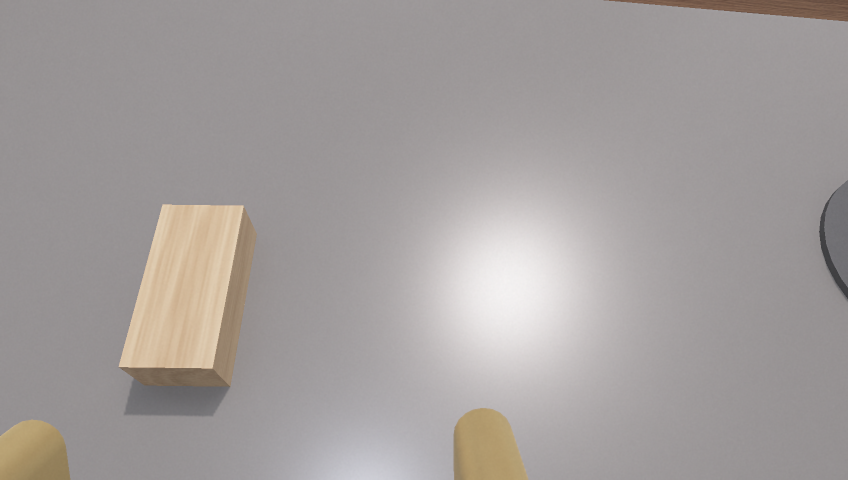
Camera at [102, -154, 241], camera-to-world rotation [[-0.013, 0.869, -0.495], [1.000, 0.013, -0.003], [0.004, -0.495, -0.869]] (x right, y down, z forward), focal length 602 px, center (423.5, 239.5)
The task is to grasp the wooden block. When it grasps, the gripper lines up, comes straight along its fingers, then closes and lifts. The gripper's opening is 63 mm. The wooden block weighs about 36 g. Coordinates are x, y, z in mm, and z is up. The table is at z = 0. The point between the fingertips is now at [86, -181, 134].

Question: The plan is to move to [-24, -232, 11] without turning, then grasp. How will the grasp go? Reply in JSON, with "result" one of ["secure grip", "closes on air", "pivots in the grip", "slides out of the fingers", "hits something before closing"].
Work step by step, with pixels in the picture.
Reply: Open fingertips: [174, 249] and [320, 246]
Their height above the table: 11 mm
Way in: a finger hits the wooden block at [141, 284].
Answer: {"result": "hits something before closing"}

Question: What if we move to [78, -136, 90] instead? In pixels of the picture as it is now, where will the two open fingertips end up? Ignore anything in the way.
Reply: [365, 471] and [630, 464]

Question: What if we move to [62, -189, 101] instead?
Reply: [140, 388] and [409, 381]

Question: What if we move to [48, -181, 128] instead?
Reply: [143, 286] and [449, 279]

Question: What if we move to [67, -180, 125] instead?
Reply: [129, 379] and [453, 371]

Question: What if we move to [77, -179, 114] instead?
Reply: [145, 444] and [455, 436]
